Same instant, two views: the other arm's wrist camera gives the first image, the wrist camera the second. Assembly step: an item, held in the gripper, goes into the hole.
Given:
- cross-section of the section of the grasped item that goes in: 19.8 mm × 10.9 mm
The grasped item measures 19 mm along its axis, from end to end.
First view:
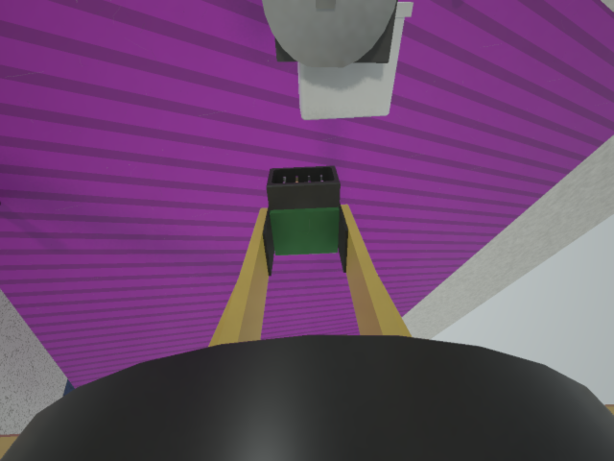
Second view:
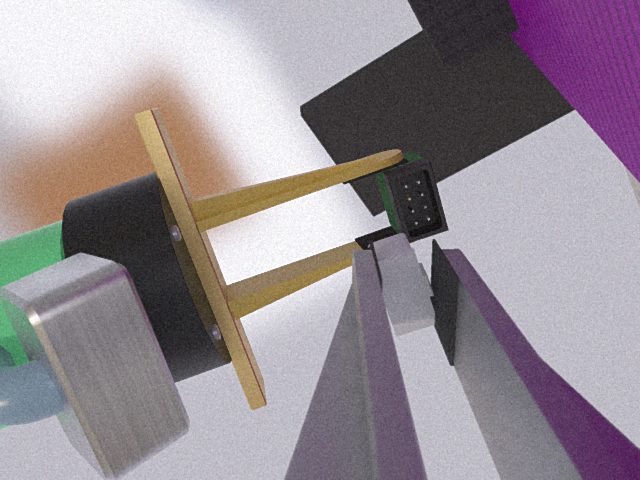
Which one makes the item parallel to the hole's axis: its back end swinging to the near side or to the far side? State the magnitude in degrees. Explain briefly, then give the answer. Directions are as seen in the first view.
Leading end at (341, 110)
10 mm back along its center line: (344, 61)
If it were straight, that would be at (343, 61)
The difference has a component of 0.5 px to the near side
At about 0.5 px/mm, that's 0.5 / 0.5 = 1.0 mm
Its back end leans asin(1.0 / 10) = 6° that way, so its leading end points to the far side
Answer: 6 degrees to the far side
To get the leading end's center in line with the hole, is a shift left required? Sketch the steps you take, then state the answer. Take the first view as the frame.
Leading end at (341, 110), hole at (302, 174)
Gap along the axis ≈ 22.6 mm
Pushed straight in, it lands at (338, 194)
Its miss has a component of 35.5 px right
Scale that way ≈ 3.22 px/mm
Offset = 35.5 / 3.22 = 11.0 mm
Answer: yes
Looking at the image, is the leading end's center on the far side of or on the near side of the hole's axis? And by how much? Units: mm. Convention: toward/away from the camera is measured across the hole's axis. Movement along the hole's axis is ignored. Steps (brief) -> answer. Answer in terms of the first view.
The first view: leading end at (341, 110), hole at (302, 174)
The second view: leading end at (396, 269), hole at (418, 204)
Let g be the gap along the axis, d the offset away from the first view's camera, and s the offset to the right in the first view
s ≈ 11.0 mm
In the first view it looks 14.6 mm out along the axis: 0.91 g + 0.4 d - 0.03 s = 14.6
In the second view it looks 18.1 mm across the axis (down is positive): -0.81 d + 0.59 s = 18.1
Solving: g = 22.7 mm, d = -14.3 mm
Answer: 14.3 mm to the near side
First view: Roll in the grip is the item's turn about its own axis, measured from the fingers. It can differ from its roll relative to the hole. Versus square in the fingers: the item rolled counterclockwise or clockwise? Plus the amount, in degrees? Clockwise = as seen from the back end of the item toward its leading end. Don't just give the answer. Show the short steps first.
Across its leading end, its midline runs from (300, 112) to (382, 108)
Square in the fingers, that would run from (302, 108) to (384, 112)
So it's rolled about 19° counterclockwise
Answer: 19 degrees counterclockwise
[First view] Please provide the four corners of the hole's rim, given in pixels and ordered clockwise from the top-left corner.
(273, 169), (331, 166), (335, 180), (271, 183)
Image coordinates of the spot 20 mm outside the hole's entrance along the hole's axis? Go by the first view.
(299, 110)
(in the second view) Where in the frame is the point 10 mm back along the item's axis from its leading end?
(400, 281)
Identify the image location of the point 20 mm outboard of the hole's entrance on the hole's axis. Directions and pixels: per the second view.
(435, 218)
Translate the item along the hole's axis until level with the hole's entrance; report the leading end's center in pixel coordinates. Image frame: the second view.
(382, 247)
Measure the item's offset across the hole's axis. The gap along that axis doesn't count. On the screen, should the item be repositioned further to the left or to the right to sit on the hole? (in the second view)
It should be repositioned further to the right.
